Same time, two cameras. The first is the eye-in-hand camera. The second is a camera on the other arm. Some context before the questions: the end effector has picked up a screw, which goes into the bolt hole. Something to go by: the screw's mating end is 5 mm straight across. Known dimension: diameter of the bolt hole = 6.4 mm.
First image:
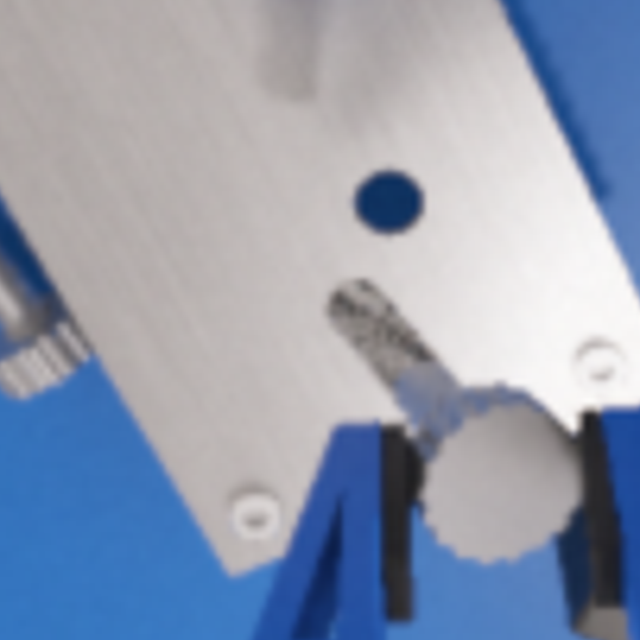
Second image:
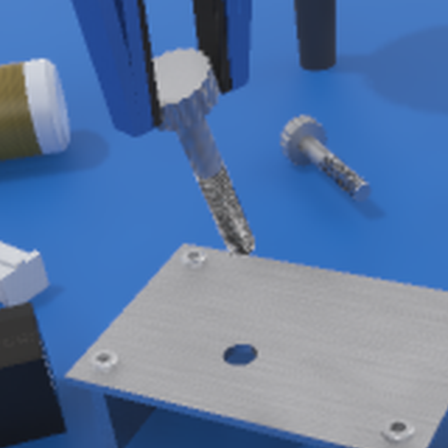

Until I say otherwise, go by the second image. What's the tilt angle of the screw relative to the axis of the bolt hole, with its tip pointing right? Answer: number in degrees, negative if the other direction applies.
+12
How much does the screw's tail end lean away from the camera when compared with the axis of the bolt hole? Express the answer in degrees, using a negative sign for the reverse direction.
-12
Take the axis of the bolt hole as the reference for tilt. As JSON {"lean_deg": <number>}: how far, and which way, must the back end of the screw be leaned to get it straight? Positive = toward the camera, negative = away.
{"lean_deg": -12}
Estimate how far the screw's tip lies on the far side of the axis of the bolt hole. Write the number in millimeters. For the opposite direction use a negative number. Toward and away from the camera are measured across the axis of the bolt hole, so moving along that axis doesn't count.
+2.1
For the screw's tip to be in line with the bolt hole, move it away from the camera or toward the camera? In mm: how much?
Toward, 2.1 mm
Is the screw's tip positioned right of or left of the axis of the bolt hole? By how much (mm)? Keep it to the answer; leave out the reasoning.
Right, 2.7 mm
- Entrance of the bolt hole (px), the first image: [389, 202]
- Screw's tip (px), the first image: [352, 304]
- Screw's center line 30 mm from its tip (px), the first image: [481, 456]
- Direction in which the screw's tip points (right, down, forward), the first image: [-0.35, -0.41, 0.84]
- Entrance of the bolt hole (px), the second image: [240, 354]
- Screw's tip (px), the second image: [242, 247]
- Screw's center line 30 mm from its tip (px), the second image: [181, 104]
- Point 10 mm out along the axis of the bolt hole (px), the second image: [234, 309]
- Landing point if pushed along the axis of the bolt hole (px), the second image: [253, 346]
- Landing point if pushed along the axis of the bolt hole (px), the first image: [350, 205]
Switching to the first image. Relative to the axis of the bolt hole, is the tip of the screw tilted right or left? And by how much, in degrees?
Left, 17 degrees
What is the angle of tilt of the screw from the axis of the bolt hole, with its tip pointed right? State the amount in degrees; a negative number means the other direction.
-17
